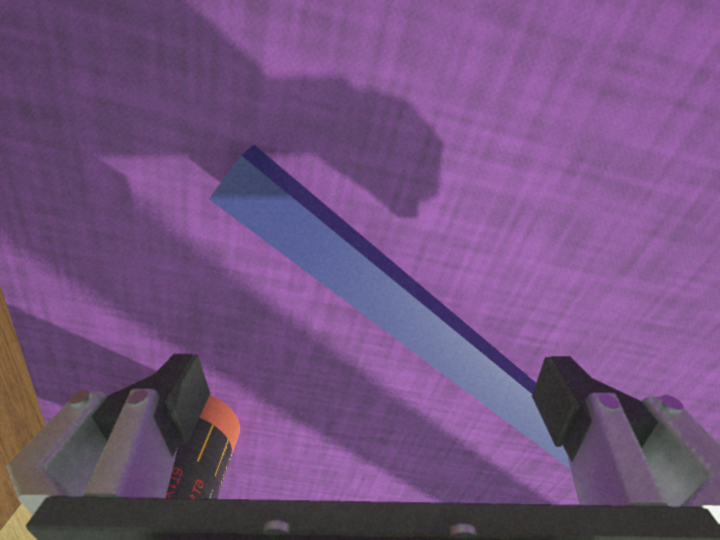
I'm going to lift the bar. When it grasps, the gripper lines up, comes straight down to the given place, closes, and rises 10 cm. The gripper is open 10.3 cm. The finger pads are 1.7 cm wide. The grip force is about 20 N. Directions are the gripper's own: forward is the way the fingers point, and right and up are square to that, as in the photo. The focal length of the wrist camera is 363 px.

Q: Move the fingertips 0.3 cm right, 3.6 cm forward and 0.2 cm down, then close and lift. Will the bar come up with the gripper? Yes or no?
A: No

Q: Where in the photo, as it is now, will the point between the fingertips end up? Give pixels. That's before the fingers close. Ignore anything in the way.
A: [376, 308]

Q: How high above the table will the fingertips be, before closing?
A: 2.3 cm

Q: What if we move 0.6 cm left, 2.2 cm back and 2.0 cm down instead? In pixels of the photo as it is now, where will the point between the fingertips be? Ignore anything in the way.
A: [349, 482]

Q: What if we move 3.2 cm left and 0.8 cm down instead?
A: [269, 392]

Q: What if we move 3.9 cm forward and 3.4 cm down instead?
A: [369, 363]

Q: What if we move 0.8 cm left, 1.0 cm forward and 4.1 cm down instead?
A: [348, 428]

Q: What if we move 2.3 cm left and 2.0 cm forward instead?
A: [306, 332]
